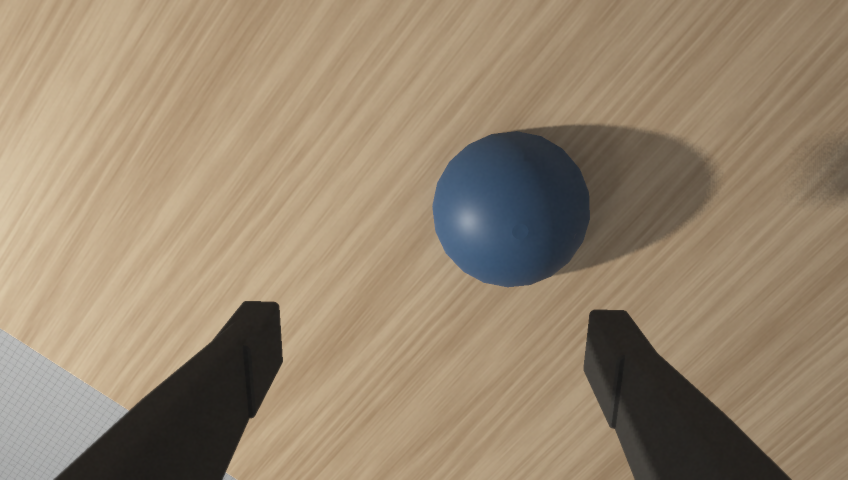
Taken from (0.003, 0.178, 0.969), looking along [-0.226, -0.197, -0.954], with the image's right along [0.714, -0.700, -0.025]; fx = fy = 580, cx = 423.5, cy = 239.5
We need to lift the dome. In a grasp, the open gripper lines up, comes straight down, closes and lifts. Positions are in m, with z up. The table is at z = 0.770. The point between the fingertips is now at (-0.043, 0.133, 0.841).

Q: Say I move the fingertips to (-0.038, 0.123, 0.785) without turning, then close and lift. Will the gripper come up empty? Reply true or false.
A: true

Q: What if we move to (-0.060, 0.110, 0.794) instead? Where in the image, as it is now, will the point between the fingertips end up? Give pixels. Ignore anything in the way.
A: (444, 349)

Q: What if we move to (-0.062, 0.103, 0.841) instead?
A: (461, 457)
